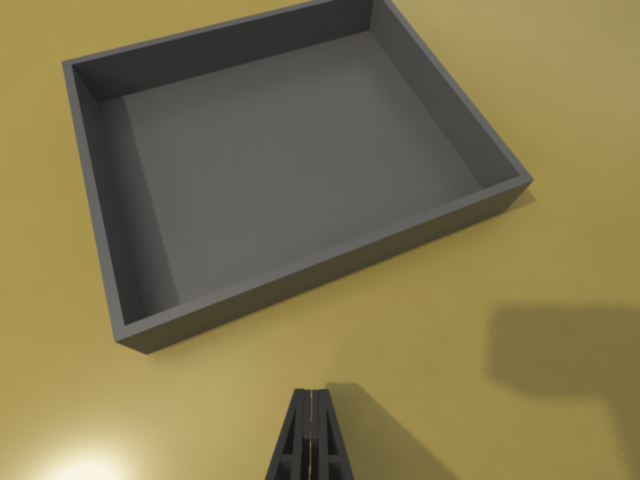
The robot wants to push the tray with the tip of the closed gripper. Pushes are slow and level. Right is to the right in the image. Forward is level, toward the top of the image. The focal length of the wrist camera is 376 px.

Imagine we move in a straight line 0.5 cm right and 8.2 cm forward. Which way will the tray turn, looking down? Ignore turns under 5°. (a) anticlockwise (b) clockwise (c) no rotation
a
